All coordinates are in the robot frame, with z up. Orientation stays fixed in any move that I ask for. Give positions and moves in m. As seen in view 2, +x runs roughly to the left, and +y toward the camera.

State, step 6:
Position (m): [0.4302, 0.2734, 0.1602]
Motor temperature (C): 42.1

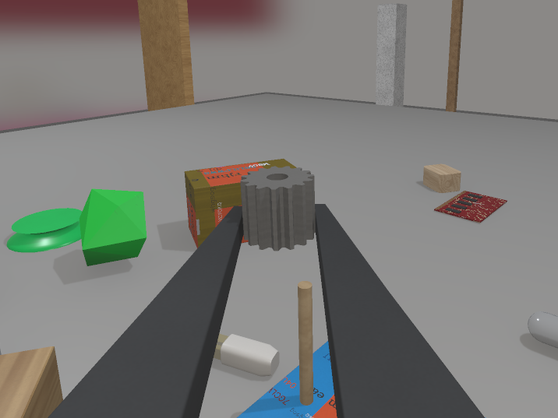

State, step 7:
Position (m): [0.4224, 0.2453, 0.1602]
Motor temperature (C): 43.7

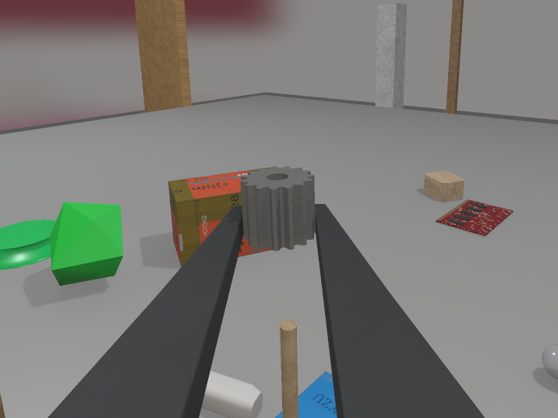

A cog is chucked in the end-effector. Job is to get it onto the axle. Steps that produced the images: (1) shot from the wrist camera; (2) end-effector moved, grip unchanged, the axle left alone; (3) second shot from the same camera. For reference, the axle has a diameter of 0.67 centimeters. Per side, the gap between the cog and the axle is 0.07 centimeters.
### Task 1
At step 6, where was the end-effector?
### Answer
[0.4302, 0.2734, 0.1602]
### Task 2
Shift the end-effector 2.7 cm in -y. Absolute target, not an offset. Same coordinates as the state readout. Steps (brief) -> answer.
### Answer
Now at [0.4224, 0.2453, 0.1602]
Move by [0.0000, -0.0270, 0.0000]
x: 0.4224 + 0.0000 = 0.4224
y: 0.2453 - 0.0270 = 0.2183
z: 0.1602 + 0.0000 = 0.1602
Final answer: [0.4224, 0.2183, 0.1602]
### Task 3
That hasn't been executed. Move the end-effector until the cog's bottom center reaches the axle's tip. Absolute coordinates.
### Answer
[0.4200, 0.2458, 0.1213]
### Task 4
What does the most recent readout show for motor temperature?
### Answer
43.7 C
